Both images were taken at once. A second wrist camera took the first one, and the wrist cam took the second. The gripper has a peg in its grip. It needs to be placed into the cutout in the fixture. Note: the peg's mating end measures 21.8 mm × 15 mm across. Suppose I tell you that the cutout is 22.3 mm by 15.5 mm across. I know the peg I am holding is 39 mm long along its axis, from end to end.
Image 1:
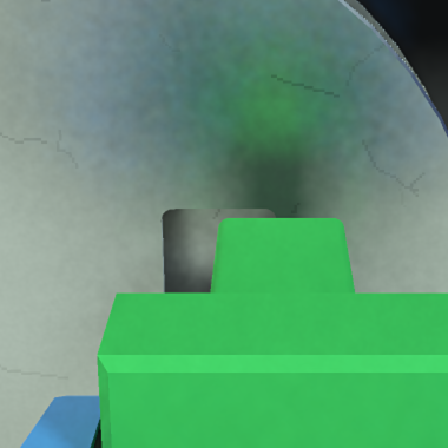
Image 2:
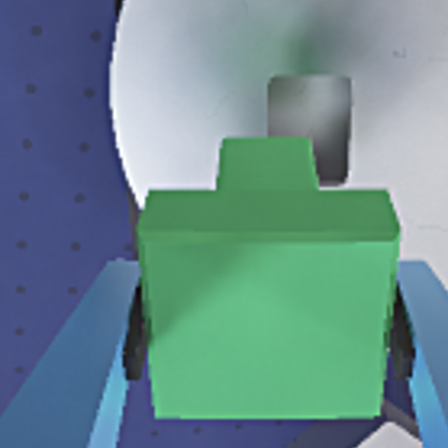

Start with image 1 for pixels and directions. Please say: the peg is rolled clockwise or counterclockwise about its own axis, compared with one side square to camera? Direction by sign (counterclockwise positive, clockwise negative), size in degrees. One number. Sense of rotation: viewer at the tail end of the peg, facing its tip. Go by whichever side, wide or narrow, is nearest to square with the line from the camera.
-1

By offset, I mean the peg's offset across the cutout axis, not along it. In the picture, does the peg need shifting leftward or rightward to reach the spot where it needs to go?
It needs shifting leftward.

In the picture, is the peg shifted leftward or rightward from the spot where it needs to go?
It's shifted rightward.

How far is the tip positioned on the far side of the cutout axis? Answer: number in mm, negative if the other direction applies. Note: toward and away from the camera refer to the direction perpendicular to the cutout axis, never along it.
-6

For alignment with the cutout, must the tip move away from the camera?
Yes
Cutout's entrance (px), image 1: (219, 284)
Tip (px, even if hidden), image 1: (280, 297)
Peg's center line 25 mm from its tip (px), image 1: (283, 420)
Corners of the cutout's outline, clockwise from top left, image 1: (160, 209), (276, 208), (276, 356), (165, 356)
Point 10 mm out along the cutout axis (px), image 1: (216, 320)
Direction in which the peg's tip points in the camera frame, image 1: [0.00, -0.28, 0.96]
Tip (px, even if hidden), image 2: (265, 193)
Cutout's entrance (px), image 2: (309, 133)
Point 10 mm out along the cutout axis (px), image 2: (312, 155)
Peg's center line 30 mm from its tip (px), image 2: (267, 296)
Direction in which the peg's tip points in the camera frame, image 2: [0.00, -0.28, 0.96]
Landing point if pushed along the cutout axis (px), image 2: (265, 159)
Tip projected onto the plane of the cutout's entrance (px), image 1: (278, 248)
